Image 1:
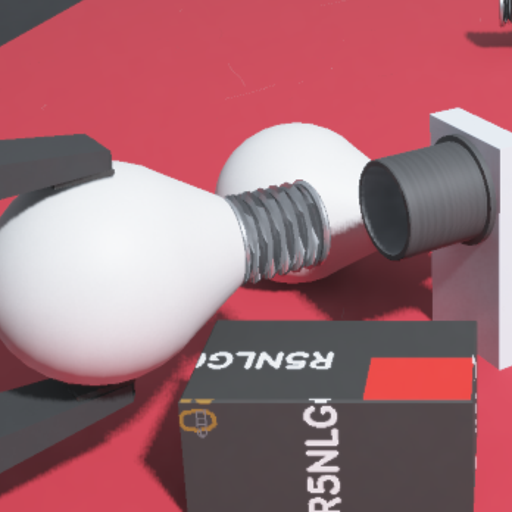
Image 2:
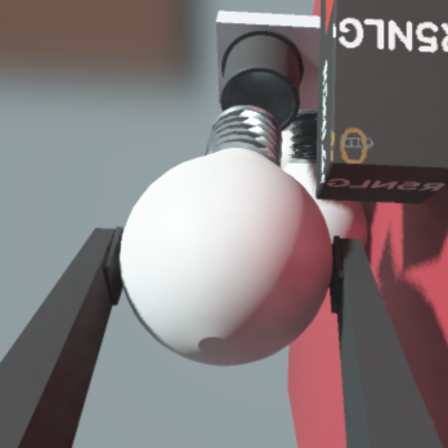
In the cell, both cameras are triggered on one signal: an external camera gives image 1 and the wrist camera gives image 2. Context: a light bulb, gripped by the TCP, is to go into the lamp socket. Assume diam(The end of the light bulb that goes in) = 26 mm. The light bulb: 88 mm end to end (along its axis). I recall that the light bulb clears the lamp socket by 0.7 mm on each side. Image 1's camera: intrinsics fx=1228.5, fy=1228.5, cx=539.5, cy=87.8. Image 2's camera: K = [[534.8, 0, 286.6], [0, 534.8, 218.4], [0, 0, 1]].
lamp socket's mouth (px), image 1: (383, 210)
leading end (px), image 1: (311, 222)
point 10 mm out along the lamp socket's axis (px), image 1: (354, 218)
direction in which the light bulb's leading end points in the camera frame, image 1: [0.80, -0.15, 0.59]
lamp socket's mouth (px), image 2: (259, 103)
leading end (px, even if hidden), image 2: (247, 134)
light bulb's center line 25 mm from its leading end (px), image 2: (240, 179)
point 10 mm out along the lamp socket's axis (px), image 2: (258, 117)
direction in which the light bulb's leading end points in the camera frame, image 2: [0.03, -0.69, 0.73]
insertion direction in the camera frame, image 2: [0.00, -0.68, 0.73]
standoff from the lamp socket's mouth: 25.1 mm
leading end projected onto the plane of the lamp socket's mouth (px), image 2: (250, 98)
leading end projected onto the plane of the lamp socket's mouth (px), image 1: (387, 202)
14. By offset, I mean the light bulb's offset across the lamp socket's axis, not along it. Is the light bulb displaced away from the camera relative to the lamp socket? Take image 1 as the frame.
No
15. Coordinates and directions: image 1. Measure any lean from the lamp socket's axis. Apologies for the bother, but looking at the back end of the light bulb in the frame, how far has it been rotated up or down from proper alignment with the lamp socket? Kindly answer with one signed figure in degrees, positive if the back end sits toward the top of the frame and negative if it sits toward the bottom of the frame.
+2°
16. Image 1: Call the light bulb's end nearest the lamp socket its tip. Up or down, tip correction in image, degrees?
Up 2°
